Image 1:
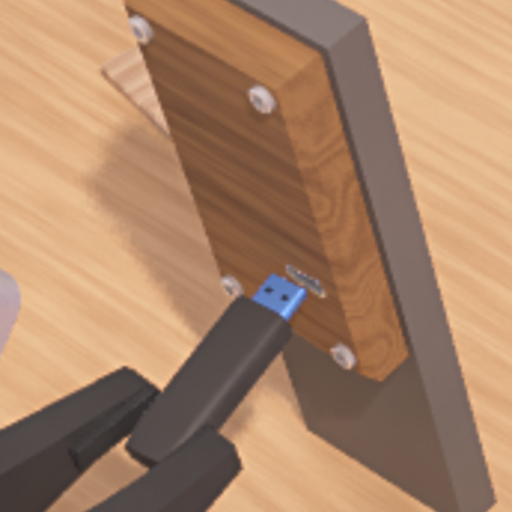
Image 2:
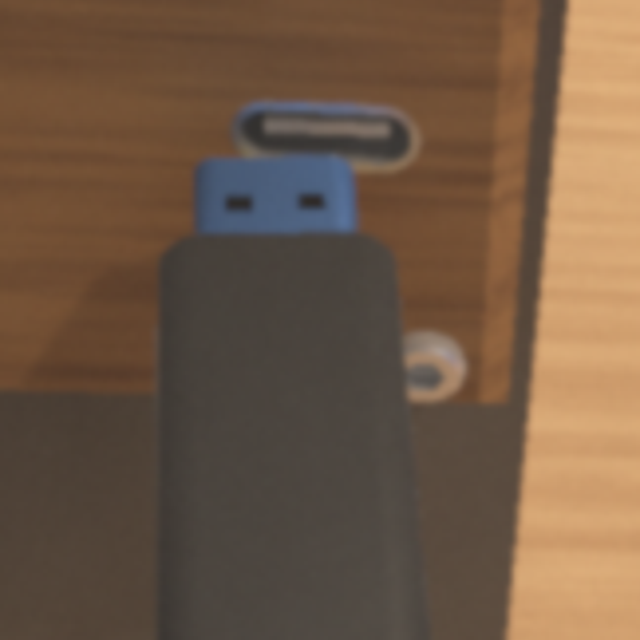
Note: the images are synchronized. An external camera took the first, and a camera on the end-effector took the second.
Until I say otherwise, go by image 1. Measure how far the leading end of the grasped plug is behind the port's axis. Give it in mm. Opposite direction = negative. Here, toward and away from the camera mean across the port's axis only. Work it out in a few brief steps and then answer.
Image 1: leading end at (289, 283), port at (305, 280)
Image 2: leading end at (274, 170), port at (326, 137)
Let g be the gap along the axis, d the offset away from image 1's camera, and s the offset downward in image 1
s ≈ -1.4 mm
In image 1 it looks 2.5 mm out along the axis: 0.93 g + 0.37 d = 2.5
In image 2 it looks -2.5 mm across the axis (right is positive): -0.56 d + 0.83 s = -2.5
Solving: g = 1.7 mm, d = 2.4 mm
Answer: 2.4
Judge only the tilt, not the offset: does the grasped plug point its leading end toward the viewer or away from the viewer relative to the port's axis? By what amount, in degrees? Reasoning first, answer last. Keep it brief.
If it were straight, the grasped plug would be seen about 68° from end-on
It's seen about 72° from end-on
Its rear end leans 72 - 68 = 4° away from the viewer, so its leading end points toward the viewer
Answer: 4 degrees toward
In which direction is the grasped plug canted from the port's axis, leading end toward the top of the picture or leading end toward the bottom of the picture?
Up
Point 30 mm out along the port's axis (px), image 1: (182, 385)
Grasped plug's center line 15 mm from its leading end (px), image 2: (284, 406)
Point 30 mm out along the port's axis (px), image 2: (282, 588)
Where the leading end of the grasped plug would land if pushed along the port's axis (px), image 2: (276, 150)
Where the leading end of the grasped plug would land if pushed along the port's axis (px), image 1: (296, 278)
